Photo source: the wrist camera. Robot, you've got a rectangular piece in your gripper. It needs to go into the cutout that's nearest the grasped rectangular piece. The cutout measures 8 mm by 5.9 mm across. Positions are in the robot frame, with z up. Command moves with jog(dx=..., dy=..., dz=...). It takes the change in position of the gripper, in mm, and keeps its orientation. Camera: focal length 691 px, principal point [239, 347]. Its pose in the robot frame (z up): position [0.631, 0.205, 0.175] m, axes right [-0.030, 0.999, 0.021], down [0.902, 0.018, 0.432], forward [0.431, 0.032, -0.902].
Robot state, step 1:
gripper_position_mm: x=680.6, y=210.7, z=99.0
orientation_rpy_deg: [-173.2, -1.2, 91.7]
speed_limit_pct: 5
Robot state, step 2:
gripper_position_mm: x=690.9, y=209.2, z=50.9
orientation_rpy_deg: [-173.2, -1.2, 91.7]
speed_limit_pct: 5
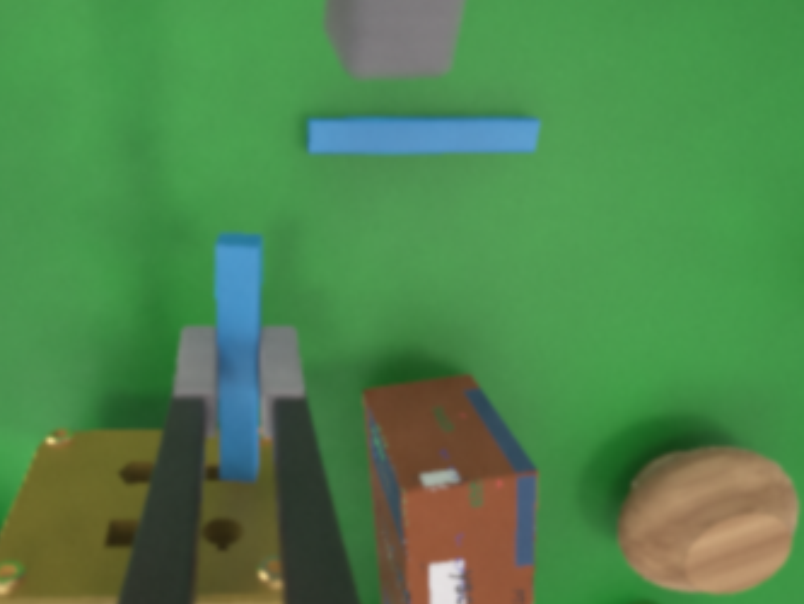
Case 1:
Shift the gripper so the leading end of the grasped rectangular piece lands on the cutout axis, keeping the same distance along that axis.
jog(dx=0.1, dy=-3.6, dz=-2.4)
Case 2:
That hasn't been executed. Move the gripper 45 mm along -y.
jog(dx=0.0, dy=-45.0, dz=0.0)
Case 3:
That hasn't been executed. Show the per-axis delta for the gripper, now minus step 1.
x=10.3, y=-1.5, z=-48.1
